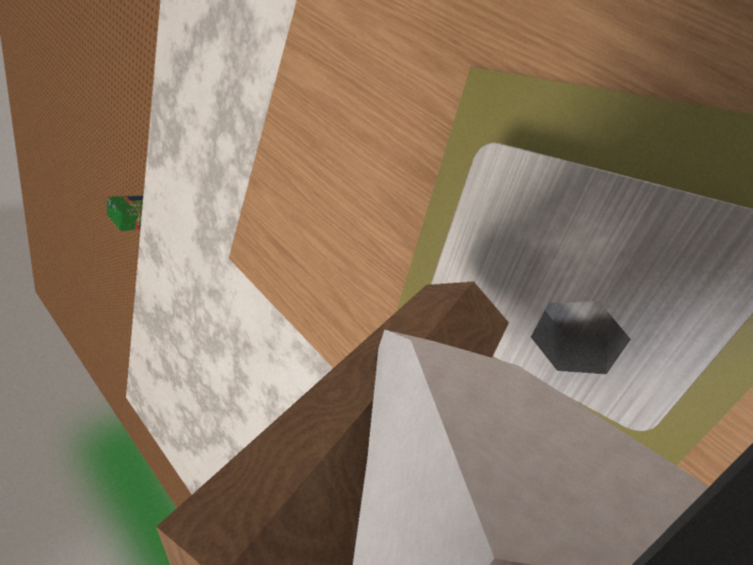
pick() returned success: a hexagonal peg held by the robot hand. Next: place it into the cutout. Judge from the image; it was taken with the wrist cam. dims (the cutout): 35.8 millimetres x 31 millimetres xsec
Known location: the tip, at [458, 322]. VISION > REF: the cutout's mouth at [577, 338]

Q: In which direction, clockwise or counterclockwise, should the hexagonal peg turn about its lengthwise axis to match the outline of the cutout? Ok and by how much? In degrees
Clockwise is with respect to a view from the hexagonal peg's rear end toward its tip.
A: 0 degrees

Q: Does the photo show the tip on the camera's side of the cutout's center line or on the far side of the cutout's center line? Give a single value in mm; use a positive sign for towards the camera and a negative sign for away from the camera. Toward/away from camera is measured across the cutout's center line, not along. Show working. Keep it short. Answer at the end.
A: Tip at [458, 322], cutout at [577, 338]
Gap along the axis ≈ 45.6 mm
Pushed straight in, it lands at [494, 287]
Its miss has a component of 9.0 px towards the camera
Scale that way ≈ 2.17 px/mm
Offset = 9.0 / 2.17 = 4.1 mm
So: +4.1

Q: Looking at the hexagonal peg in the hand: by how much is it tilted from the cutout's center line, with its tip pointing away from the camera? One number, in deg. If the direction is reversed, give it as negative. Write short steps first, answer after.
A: Tip at [458, 322]
50 mm back along its center line: [384, 420]
If it were straight, that would be at [380, 398]
The difference has a component of 17.3 px away from the camera
At about 3.17 px/mm, that's 17.3 / 3.17 = 5.5 mm
Its rear end leans asin(5.5 / 50) = 6° that way, so its tip points towards the camera
So: -6

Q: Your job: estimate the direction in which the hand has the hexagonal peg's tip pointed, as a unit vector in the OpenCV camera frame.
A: [0.53, -0.37, 0.76]

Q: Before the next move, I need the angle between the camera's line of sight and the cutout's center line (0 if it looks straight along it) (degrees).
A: 23

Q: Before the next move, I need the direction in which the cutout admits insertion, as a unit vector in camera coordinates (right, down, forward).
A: [0.55, -0.26, 0.80]

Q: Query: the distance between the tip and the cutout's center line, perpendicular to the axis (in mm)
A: 38.5
